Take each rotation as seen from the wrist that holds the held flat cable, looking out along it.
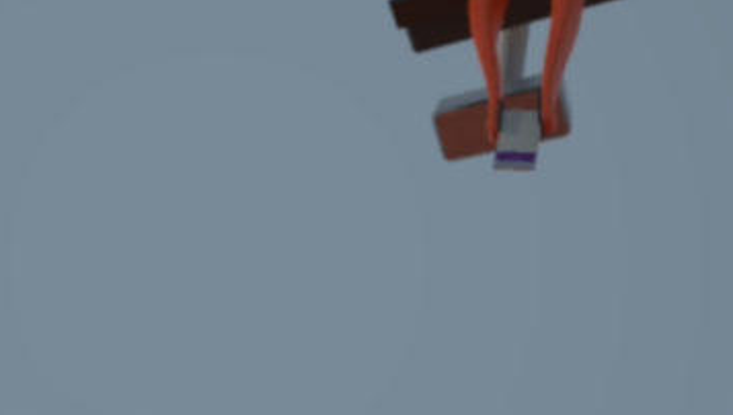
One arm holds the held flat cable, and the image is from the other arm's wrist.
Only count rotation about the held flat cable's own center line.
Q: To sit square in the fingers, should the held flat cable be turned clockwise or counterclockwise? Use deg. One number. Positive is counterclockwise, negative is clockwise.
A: -15
